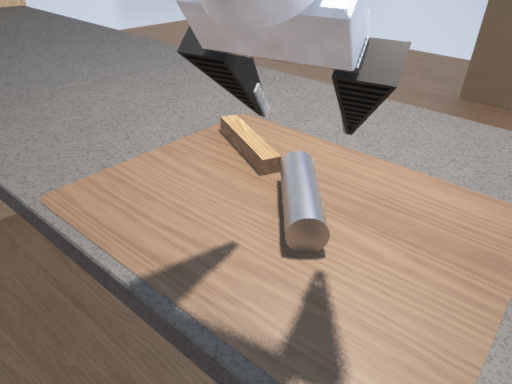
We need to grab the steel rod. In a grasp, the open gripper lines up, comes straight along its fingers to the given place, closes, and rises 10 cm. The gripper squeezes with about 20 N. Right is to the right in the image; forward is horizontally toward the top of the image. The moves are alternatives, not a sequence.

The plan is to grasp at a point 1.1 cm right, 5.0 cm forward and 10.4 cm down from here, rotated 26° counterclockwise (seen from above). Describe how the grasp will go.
It's held firmly, and lifts cleanly.

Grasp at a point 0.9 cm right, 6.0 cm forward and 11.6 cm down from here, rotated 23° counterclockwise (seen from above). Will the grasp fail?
No.

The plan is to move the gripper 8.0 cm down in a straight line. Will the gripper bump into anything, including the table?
No

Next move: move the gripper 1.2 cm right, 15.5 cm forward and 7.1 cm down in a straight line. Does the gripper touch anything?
No

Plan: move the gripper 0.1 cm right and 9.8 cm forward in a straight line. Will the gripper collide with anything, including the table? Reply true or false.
false
